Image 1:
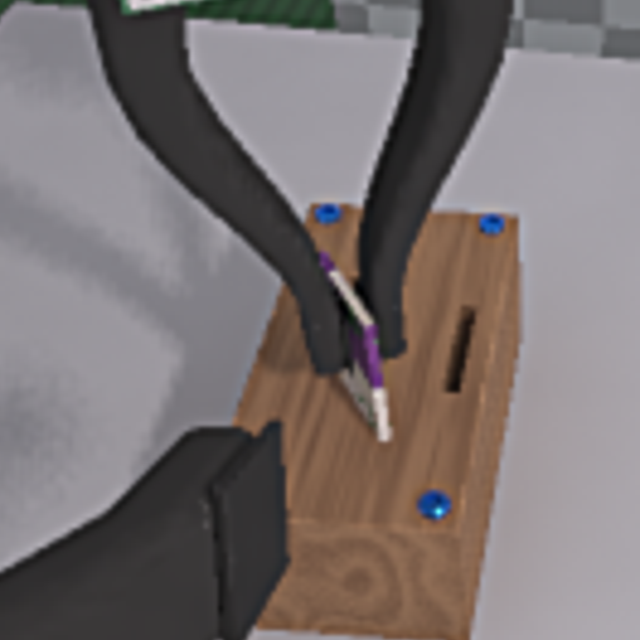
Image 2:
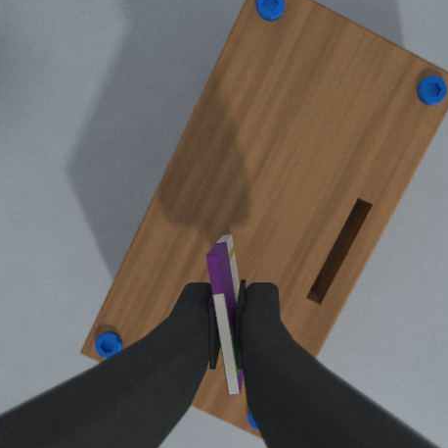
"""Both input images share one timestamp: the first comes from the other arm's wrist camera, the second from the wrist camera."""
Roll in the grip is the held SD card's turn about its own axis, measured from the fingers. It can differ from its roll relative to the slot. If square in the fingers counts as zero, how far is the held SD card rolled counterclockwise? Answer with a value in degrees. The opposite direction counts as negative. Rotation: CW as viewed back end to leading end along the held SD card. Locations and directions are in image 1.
+8
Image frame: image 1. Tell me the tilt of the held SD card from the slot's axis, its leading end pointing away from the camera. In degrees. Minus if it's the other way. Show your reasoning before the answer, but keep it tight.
If it were straight, the held SD card would be seen about 43° from end-on
It's seen about 43° from end-on
Its back end leans 43 - 43 = 0°
Final answer: 0
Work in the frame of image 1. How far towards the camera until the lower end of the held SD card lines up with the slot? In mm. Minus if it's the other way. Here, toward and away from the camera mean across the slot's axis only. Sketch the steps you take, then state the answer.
Leading end at x=362, y=402, slot at x=460, y=347
Gap along the axis ≈ 0.3 mm
Pushed straight in, it lands at x=362, y=403
Its miss has a component of 43.4 px closer to the camera
Scale that way ≈ 3.45 px/mm
Offset = 43.4 / 3.45 = 12.6 mm
Final answer: -12.6
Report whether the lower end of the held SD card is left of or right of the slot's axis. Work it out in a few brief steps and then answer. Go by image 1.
Leading end at x=362, y=402, slot at x=460, y=347
Gap along the axis ≈ 0.3 mm
Pushed straight in, it lands at x=362, y=403
Its miss has a component of 103.4 px left
Scale that way ≈ 4.81 px/mm
Offset = 103.4 / 4.81 = 21.5 mm
Final answer: left
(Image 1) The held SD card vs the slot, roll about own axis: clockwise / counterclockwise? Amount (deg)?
35 degrees counterclockwise
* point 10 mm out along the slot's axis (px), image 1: x=457, y=314
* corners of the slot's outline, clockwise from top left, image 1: x=460, y=306, x=477, y=307, x=459, y=392, x=441, y=391
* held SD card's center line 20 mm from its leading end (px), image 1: x=351, y=332
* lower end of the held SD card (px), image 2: x=235, y=286
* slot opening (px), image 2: x=339, y=251
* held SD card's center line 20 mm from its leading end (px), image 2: x=228, y=308
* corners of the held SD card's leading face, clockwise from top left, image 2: x=222, y=235, x=231, y=234, x=247, y=337, x=238, y=338
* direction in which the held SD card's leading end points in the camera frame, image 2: [0.00, -0.11, 0.99]
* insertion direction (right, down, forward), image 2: [0.00, -0.13, 0.99]
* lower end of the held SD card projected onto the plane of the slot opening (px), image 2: x=235, y=286
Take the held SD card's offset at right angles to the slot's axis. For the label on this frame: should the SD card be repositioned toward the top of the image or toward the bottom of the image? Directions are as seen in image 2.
Top
